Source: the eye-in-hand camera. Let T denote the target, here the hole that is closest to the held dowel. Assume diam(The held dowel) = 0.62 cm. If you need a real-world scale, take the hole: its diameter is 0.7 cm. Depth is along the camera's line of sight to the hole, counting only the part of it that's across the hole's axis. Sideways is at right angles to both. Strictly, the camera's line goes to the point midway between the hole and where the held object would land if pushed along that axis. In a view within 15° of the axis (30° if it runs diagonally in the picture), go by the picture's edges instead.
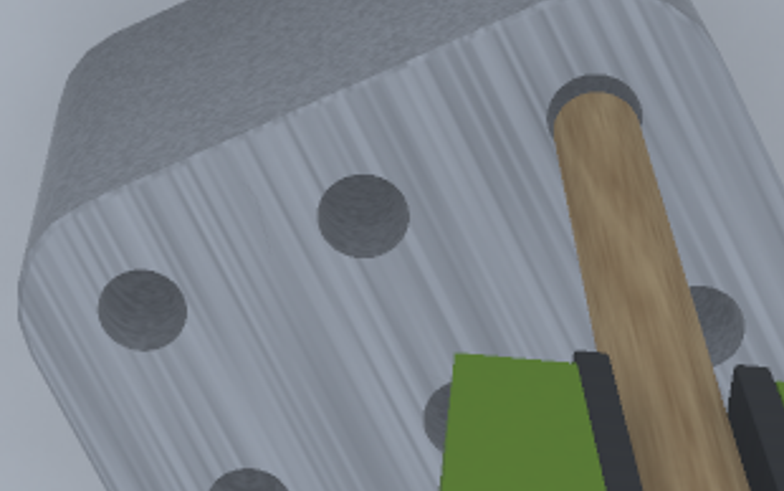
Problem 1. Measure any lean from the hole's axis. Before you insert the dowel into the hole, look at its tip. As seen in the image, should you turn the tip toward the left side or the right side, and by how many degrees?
The left side, 2 degrees
